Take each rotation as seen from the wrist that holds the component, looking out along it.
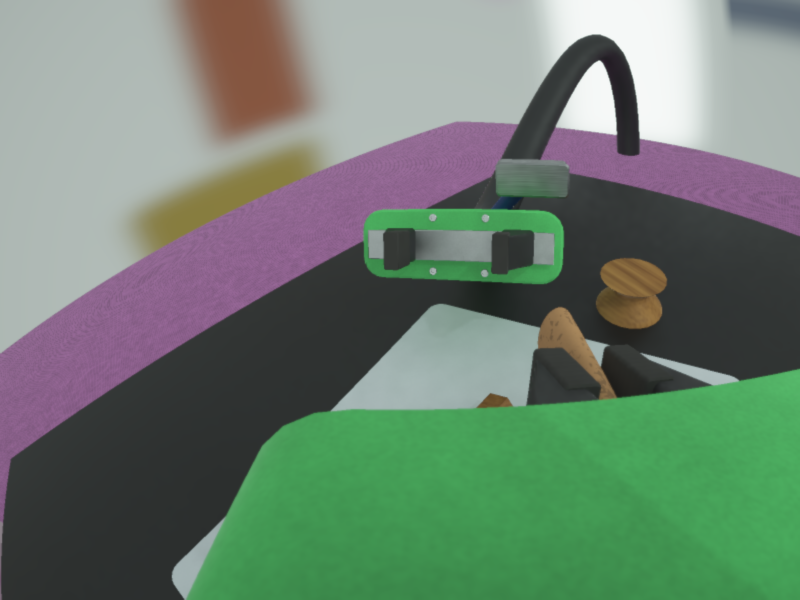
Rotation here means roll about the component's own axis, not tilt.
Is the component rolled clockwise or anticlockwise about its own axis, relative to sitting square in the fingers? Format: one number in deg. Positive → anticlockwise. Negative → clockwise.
7
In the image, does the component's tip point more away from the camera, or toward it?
away
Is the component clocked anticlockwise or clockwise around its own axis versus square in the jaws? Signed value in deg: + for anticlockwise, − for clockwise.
7
